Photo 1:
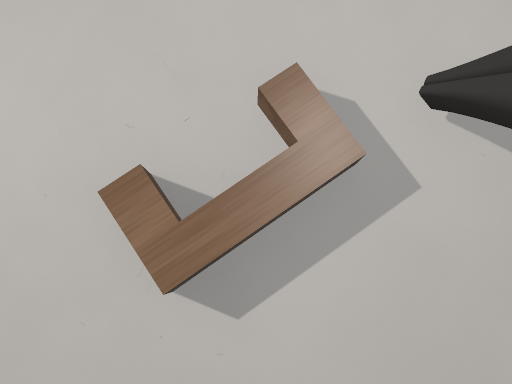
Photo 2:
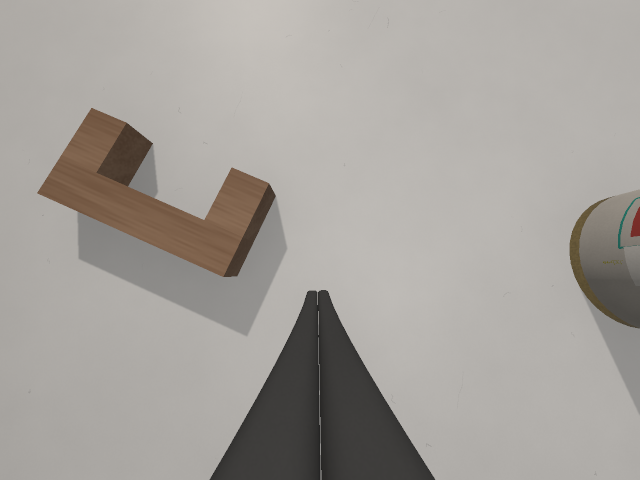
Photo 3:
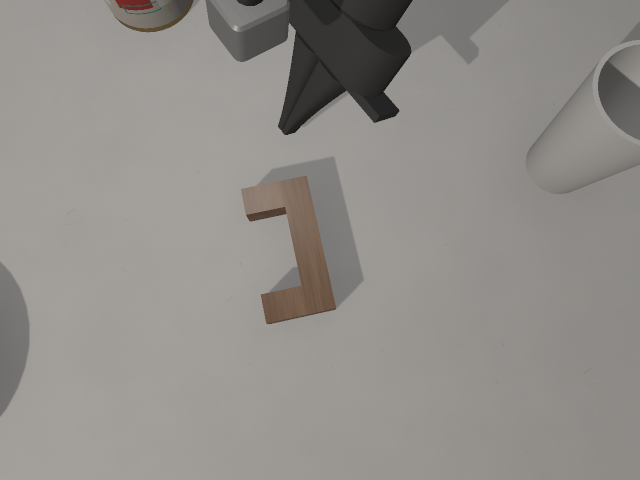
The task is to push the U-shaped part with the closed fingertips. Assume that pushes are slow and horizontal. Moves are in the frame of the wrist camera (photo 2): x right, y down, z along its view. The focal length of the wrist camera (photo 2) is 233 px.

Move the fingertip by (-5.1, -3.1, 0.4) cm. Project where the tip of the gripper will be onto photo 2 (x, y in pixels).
(218, 236)

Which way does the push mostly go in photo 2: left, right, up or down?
left

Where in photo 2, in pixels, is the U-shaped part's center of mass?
(161, 203)

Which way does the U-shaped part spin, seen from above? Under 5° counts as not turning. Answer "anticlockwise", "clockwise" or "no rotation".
no rotation
